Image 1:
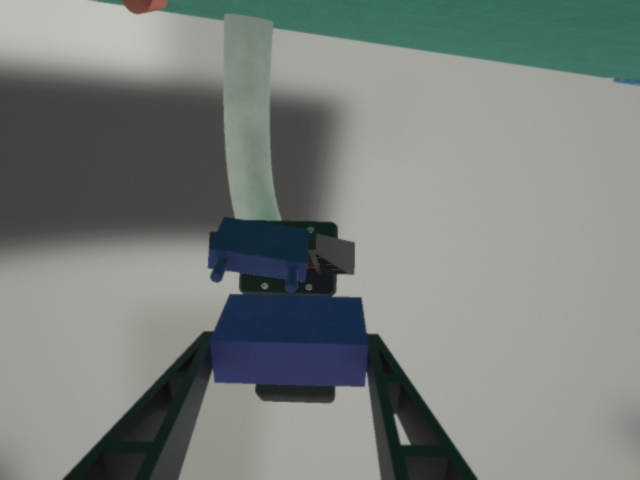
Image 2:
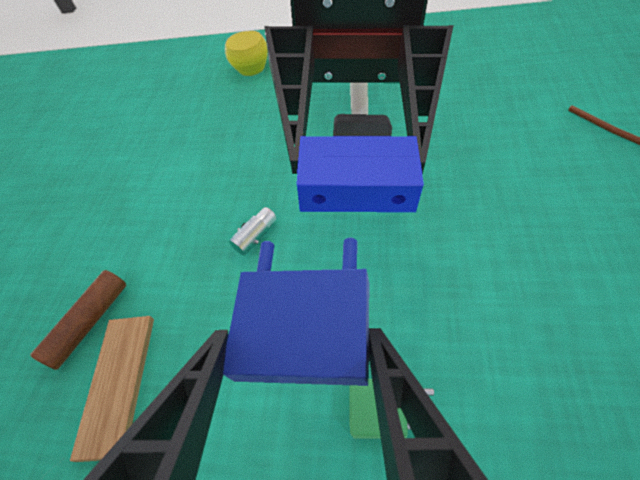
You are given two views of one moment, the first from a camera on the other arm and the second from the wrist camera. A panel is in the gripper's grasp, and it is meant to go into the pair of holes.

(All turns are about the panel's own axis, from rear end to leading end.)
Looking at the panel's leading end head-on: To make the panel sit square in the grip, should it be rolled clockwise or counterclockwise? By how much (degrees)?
counterclockwise, 10.3°
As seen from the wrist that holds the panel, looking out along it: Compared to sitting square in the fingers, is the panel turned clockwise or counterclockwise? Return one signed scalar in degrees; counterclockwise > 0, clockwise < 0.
10.3
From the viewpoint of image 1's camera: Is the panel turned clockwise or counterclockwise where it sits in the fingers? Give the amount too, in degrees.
clockwise, 10.3°
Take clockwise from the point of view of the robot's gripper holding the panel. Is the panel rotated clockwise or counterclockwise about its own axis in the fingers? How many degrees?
counterclockwise, 10.3°
